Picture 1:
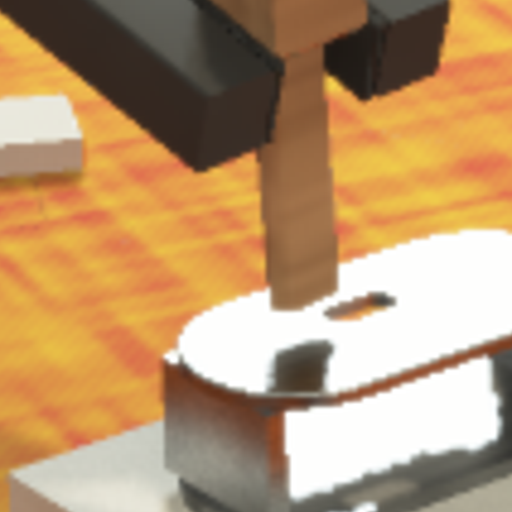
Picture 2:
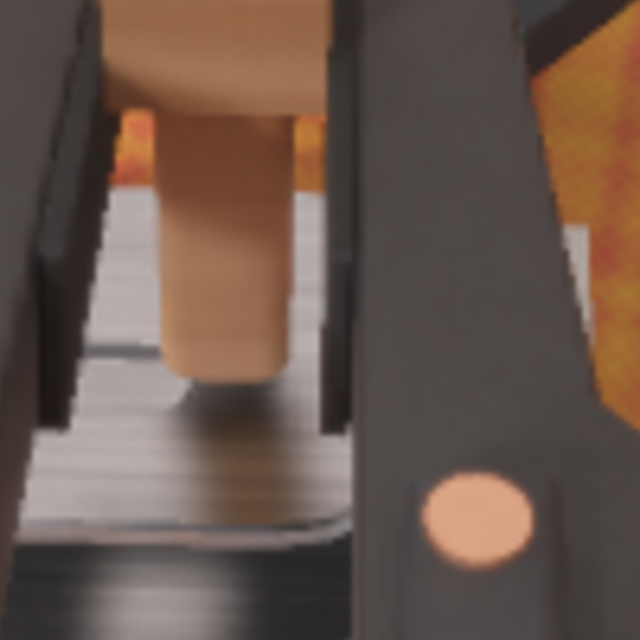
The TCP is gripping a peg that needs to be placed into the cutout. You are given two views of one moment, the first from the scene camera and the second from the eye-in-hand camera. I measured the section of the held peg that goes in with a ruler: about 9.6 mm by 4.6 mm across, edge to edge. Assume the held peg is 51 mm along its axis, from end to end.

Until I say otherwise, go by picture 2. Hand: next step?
Tilt the peg's tail end 4° left, pivoting on its bottom. Roll it 3° clockwise, as seen from its tail end. Move the peg 8.0 mm left and 2.2 mm to the far side. Then push it straight in.

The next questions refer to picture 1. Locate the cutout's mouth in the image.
(360, 307)

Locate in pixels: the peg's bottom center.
(304, 297)

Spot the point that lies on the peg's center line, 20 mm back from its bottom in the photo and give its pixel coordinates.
(293, 147)

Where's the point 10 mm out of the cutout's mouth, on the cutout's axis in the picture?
(359, 232)

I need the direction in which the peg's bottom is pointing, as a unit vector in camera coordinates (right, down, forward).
[0.00, 0.88, 0.48]

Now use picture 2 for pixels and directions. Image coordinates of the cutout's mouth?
(121, 377)

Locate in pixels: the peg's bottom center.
(226, 349)

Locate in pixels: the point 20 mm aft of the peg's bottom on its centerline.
(224, 180)

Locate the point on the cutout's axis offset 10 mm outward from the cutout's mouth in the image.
(107, 297)

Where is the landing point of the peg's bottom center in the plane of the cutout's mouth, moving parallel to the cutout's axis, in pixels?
(230, 379)

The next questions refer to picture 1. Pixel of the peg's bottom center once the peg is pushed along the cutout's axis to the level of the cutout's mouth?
(305, 326)
